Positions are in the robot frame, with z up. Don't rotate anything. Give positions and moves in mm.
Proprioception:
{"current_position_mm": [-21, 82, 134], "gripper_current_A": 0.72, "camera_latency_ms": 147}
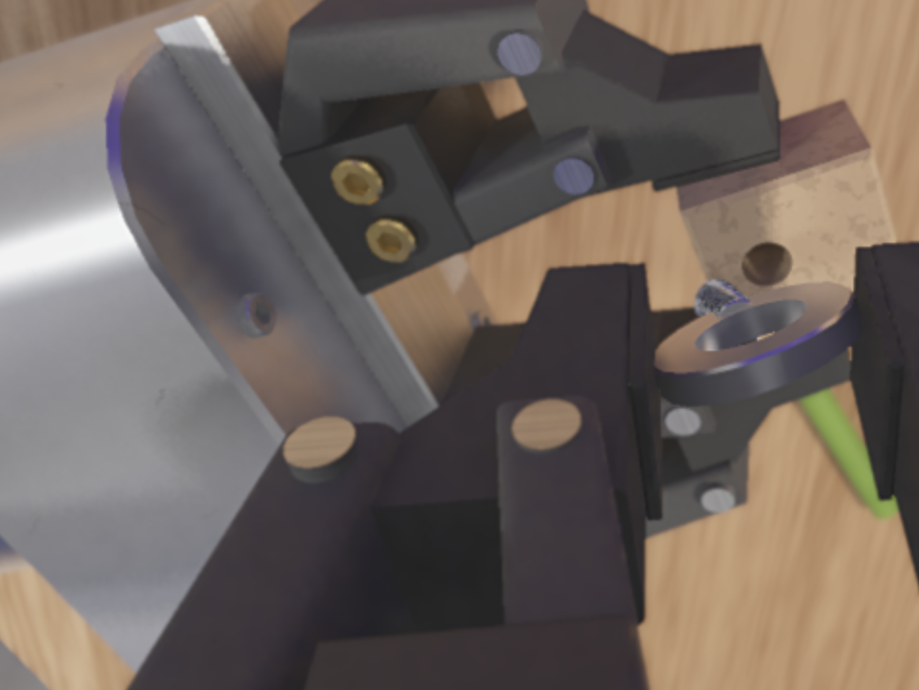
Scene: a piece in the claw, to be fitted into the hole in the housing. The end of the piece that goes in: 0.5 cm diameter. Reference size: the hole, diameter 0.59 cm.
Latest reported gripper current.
0.72 A

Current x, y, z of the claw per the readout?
[-21, 82, 134]

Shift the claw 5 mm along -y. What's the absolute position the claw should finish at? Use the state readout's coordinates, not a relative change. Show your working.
Now at [-21, 82, 134]
Move by [0, -5, 0]
x: -21 + 0 = -21
y: 82 - 5 = 77
z: 134 + 0 = 134
Answer: [-21, 77, 134]
